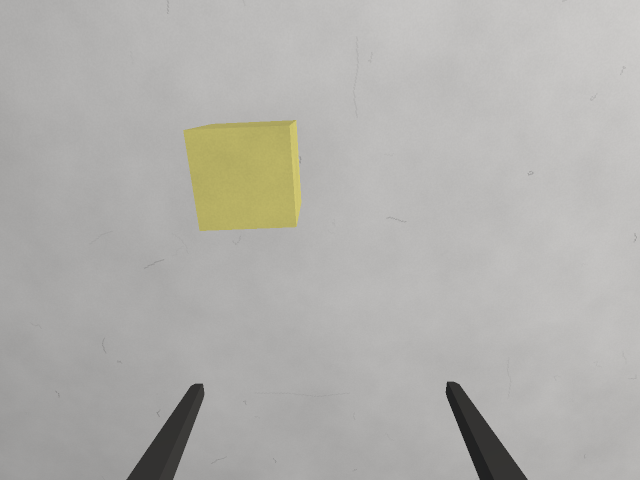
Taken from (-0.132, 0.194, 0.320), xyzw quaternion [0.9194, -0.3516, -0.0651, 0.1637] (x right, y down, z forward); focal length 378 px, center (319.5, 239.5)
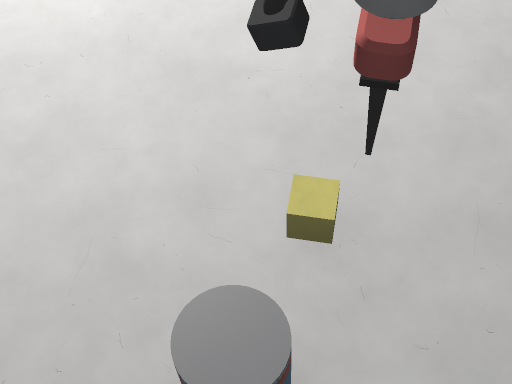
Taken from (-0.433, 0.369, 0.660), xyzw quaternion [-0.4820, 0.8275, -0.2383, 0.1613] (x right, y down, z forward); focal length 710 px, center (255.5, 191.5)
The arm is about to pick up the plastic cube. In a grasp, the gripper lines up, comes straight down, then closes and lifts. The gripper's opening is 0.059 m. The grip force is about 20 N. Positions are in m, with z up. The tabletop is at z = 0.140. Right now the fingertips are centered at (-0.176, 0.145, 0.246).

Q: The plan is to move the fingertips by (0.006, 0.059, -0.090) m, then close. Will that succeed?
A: Yes.

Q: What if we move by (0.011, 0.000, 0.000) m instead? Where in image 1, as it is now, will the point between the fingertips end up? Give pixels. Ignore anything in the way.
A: (361, 361)

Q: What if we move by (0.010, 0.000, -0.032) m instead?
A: (347, 298)
